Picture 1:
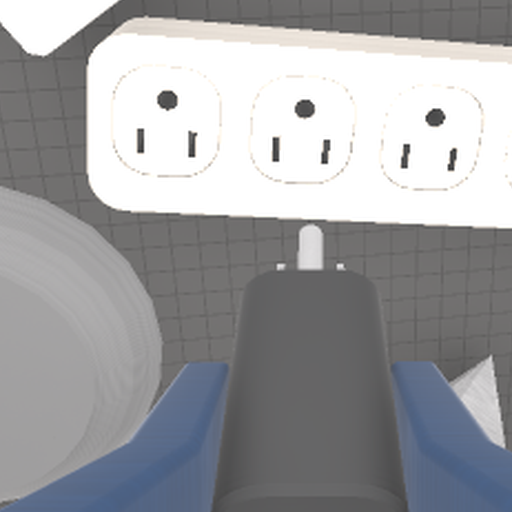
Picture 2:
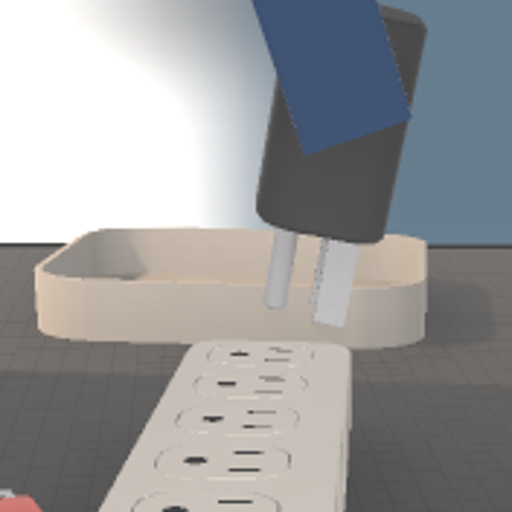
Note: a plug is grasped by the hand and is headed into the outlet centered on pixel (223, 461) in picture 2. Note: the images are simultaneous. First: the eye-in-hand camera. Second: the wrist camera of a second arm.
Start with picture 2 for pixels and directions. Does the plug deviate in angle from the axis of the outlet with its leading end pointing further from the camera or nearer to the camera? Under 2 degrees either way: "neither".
Further

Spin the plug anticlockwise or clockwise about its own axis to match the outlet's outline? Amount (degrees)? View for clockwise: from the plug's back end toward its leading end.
5.7 degrees clockwise

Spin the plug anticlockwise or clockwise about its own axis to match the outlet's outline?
Clockwise
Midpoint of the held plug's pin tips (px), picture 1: (310, 254)
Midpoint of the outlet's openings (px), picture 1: (302, 131)
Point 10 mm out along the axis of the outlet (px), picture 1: (305, 144)
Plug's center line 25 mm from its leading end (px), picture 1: (310, 345)
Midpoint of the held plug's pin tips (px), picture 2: (301, 311)
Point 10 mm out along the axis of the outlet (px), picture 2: (222, 415)
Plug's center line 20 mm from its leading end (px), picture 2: (319, 215)
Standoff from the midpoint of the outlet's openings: 32.4 mm
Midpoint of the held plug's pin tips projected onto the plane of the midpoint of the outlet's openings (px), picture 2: (302, 461)
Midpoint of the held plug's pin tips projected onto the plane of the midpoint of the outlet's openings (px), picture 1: (299, 193)

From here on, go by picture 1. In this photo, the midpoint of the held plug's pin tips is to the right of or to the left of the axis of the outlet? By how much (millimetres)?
3.8 mm left

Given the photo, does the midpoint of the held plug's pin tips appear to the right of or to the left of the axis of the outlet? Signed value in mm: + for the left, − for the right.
3.8
